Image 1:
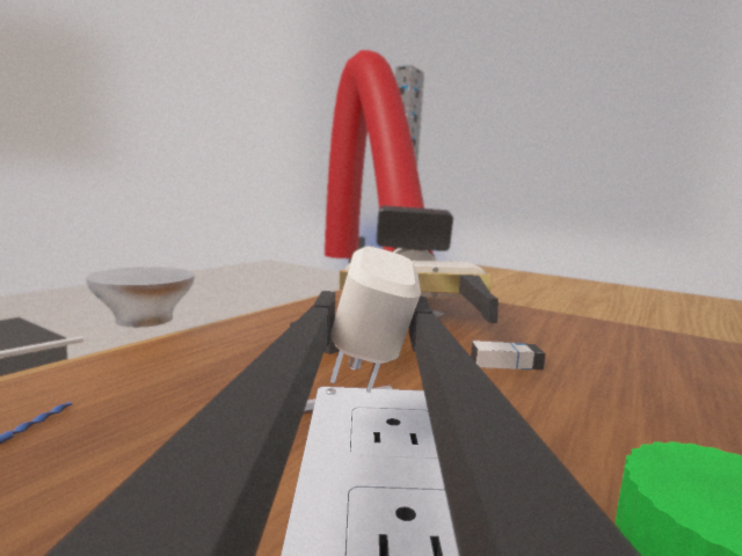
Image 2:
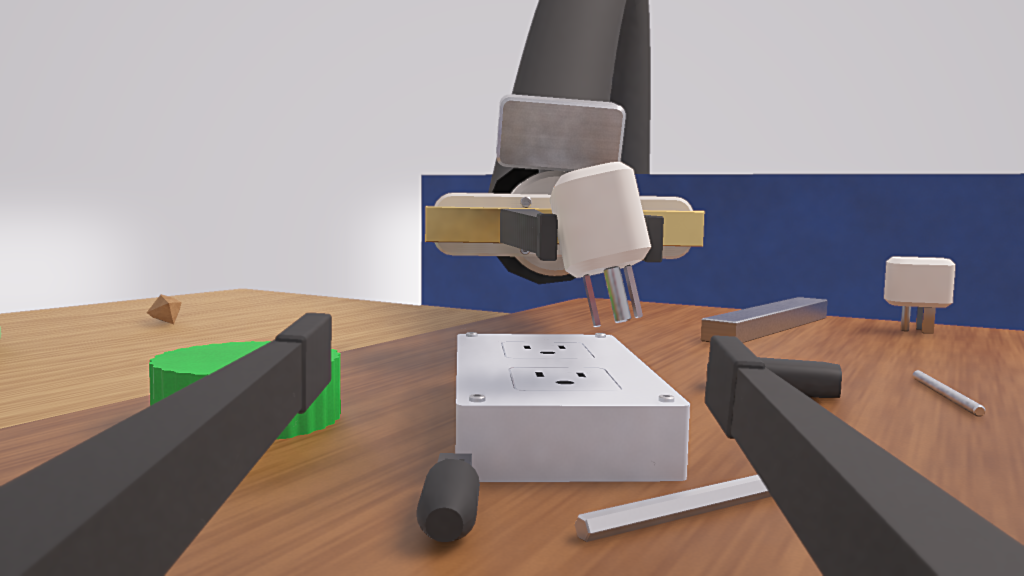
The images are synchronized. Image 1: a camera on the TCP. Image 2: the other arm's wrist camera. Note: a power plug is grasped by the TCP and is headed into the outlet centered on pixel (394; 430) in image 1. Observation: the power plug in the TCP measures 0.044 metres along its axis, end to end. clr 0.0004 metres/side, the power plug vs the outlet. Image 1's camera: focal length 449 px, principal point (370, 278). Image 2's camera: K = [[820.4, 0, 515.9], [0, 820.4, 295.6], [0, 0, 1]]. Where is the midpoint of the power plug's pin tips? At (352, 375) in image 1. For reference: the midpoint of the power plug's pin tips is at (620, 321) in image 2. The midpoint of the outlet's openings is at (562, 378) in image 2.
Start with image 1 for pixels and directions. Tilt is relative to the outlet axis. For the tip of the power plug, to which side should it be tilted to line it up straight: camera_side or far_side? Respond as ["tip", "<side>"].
["tip", "camera_side"]
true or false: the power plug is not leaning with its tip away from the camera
false
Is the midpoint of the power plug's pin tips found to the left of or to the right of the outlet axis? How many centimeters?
left, 1.62 cm
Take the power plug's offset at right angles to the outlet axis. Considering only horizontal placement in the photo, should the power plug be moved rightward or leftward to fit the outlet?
It should be moved rightward.
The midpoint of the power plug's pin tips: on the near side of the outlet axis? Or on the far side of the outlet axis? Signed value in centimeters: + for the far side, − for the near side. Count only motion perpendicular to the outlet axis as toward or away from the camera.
0.43
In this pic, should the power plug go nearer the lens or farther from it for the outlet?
Nearer
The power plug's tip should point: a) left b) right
b
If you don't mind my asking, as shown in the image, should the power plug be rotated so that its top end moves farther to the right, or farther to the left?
Its top end should move 13.5° farther to the left.
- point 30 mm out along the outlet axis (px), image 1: (400, 350)
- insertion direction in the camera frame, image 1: [-0.05, 0.98, 0.19]
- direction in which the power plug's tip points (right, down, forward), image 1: [-0.28, 0.90, 0.34]
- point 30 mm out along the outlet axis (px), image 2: (564, 278)
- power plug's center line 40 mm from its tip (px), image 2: (590, 188)
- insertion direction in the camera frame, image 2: [-0.02, 0.99, 0.11]
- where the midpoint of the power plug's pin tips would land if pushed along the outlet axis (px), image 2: (618, 382)
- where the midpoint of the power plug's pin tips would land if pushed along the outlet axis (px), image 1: (349, 421)
